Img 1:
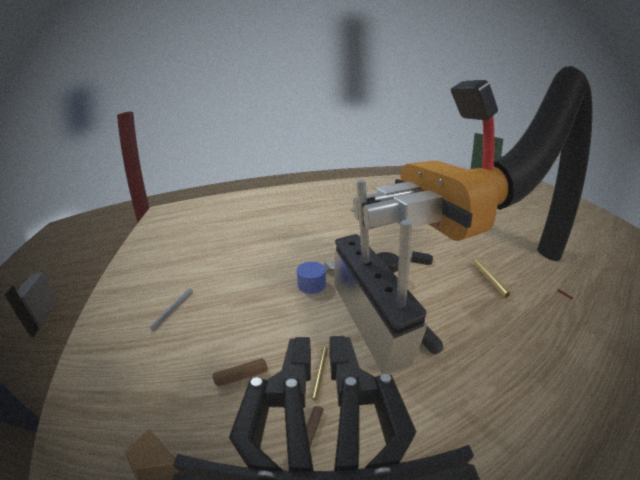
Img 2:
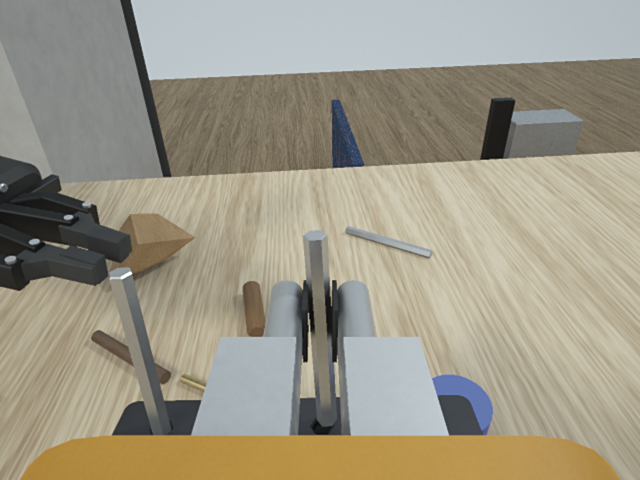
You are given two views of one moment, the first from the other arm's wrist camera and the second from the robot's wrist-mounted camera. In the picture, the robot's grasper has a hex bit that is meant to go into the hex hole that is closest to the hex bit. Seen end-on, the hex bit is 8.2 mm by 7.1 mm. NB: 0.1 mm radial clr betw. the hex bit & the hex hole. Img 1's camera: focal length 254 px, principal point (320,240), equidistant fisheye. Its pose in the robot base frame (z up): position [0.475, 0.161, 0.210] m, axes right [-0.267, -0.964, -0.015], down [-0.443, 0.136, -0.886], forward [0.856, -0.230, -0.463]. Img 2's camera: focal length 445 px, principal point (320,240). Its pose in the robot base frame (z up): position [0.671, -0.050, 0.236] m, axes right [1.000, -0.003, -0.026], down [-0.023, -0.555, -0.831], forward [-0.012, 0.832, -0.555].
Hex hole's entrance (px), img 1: (368,263)
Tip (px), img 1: (365,261)
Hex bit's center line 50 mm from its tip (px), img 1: (363,217)
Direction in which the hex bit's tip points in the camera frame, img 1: [0.13, 0.85, 0.51]
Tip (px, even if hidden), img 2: (327,420)
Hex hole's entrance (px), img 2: (321,426)
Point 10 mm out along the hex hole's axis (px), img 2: (321,408)
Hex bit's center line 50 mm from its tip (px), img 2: (320,320)
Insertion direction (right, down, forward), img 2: [0.03, 0.89, 0.45]
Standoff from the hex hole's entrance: 1.4 mm
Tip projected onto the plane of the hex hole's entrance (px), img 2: (327,422)
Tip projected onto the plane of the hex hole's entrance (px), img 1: (365,262)

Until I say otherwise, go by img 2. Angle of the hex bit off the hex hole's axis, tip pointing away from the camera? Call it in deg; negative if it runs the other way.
-0.7

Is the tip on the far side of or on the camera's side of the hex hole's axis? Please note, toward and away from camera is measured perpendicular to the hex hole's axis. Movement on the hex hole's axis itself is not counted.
Far side

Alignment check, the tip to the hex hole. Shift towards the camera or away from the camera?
Towards

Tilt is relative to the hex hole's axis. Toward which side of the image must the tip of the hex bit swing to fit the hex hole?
Left

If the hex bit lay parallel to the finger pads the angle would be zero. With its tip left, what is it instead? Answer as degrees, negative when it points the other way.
-3.1

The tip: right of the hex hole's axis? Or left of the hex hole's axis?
Right
